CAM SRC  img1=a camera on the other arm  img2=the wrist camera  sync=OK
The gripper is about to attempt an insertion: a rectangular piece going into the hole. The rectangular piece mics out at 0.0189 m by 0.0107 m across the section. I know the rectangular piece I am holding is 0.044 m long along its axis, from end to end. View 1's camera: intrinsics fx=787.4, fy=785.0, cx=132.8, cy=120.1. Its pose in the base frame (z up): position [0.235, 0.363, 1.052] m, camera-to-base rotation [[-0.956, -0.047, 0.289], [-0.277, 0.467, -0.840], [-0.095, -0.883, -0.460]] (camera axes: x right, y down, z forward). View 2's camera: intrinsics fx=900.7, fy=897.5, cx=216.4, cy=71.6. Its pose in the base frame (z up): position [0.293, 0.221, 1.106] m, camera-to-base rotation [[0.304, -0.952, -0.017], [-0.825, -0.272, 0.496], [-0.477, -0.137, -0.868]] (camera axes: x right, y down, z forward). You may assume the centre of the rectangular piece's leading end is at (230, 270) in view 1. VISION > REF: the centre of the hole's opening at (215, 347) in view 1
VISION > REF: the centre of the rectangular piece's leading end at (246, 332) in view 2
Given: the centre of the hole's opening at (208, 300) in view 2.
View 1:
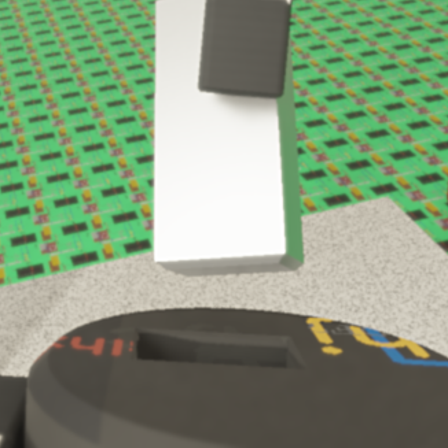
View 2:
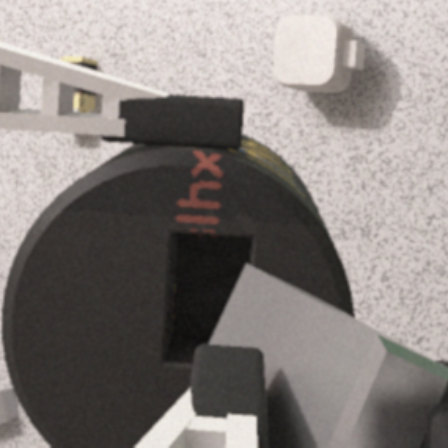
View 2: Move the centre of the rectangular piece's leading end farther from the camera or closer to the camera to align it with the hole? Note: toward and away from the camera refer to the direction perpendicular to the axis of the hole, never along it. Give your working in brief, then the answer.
View 2: leading end at (246, 332), hole at (208, 300)
View 1: leading end at (230, 270), hole at (215, 347)
Let g be the gap along the axis, d the offset away from view 2's camera, and s the offset to the right in view 2
s ≈ 6.6 mm
In view 2 it looks 3.6 mm out along the axis: 0.26 g + 0.96 d - 0.08 s = 3.6
In view 1 it looks 10.8 mm out along the axis: 0.96 g + 0.01 d + 0.29 s = 10.8
Solving: g = 9.2 mm, d = 1.8 mm
Answer: Closer

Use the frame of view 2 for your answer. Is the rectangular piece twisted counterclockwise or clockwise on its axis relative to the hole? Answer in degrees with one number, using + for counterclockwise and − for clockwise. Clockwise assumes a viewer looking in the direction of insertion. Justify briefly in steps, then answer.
Across its leading end, its midline runs from (223, 383) to (269, 283)
Matched to the hole, that would run from (244, 387) to (249, 278)
So it's rolled about 24° clockwise
Answer: -24

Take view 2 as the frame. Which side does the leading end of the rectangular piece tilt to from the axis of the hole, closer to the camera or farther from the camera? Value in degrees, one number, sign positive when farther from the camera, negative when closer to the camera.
4

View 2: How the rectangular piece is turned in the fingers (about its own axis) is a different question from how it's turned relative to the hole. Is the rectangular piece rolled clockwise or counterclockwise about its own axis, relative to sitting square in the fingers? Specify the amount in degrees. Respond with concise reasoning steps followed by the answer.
Across its leading end, its midline runs from (223, 383) to (269, 283)
Square in the fingers, that would run from (243, 387) to (250, 278)
So it's rolled about 23° clockwise
Answer: Clockwise, 23 degrees

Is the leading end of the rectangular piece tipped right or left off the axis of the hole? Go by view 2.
Left

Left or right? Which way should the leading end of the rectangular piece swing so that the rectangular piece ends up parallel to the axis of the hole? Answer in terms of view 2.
Right
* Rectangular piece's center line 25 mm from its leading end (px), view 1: (225, 107)
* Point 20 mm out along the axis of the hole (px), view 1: (222, 200)
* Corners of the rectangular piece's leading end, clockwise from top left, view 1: (166, 269), (278, 263), (294, 271), (188, 277)
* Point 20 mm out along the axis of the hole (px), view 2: (201, 337)
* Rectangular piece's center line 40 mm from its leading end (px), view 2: (369, 425)
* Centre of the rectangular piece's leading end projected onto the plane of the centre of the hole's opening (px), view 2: (247, 316)
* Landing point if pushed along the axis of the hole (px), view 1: (227, 334)

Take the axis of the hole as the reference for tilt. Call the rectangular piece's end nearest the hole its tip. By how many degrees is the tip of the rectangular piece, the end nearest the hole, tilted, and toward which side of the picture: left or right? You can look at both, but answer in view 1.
4° to the right

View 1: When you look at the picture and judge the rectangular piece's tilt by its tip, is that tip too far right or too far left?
The tip is too far right.
